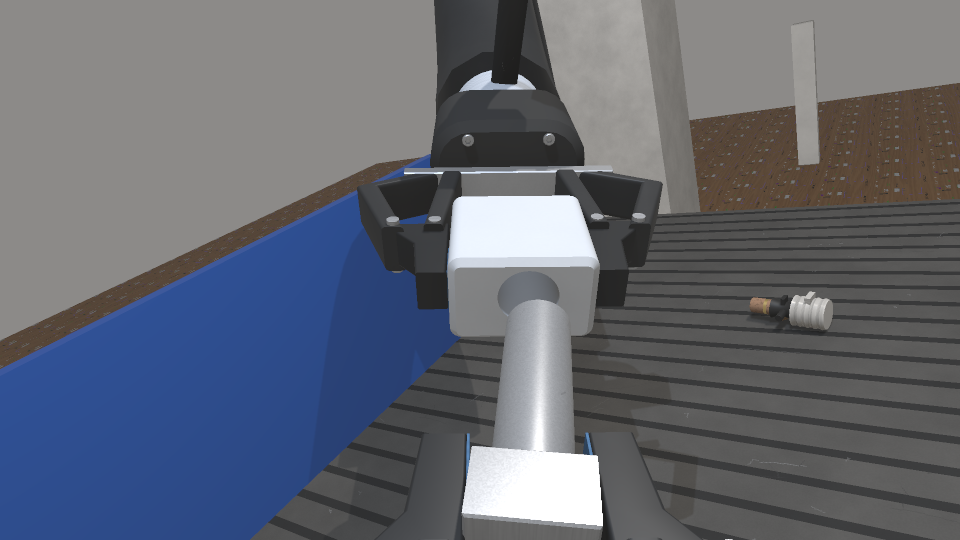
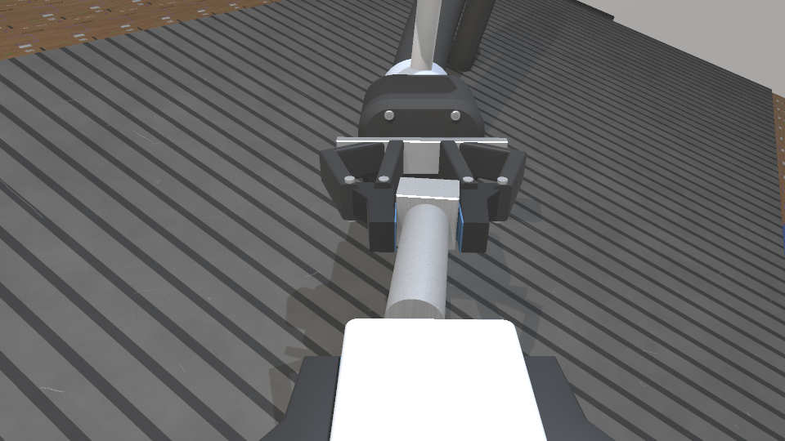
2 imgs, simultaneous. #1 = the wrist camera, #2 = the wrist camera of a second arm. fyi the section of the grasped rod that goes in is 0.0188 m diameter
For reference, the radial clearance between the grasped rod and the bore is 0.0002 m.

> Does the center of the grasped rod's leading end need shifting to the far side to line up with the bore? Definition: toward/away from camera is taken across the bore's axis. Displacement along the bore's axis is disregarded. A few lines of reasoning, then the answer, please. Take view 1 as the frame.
View 1: tip at [538, 326], bore at [528, 297]
View 2: tip at [414, 322], bore at [422, 347]
Let g be the gap along the axis, d the offset away from view 1's camera, and s the offset to the right in view 1
s ≈ 1.8 mm
In view 1 it looks 8.7 mm out along the axis: 0.57 g + 0.82 d - 0.01 s = 8.7
In view 2 it looks 7.8 mm out along the axis: 0.73 g - 0.67 d + 0.15 s = 7.8
Solving: g = 12.3 mm, d = 2.1 mm
Answer: no

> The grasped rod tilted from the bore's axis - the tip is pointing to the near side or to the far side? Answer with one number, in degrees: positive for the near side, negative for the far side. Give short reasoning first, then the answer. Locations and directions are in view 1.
If it were straight, the grasped rod would be seen about 38° from end-on
It's seen about 37° from end-on
Its rear end leans 38 - 37 = 1° to the near side, so its tip points to the far side
Answer: -1

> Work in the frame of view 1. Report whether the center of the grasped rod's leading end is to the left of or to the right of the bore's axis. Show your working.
Tip at [538, 326], bore at [528, 297]
Gap along the axis ≈ 12.3 mm
Pushed straight in, it lands at [534, 301]
Its miss has a component of 5.7 px right
Scale that way ≈ 3.22 px/mm
Offset = 5.7 / 3.22 = 1.8 mm
Answer: right
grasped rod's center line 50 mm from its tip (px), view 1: [532, 461]
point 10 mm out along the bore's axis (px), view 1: [530, 316]
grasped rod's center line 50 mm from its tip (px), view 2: [425, 233]
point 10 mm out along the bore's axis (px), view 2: [421, 323]
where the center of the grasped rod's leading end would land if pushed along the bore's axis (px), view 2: [415, 352]
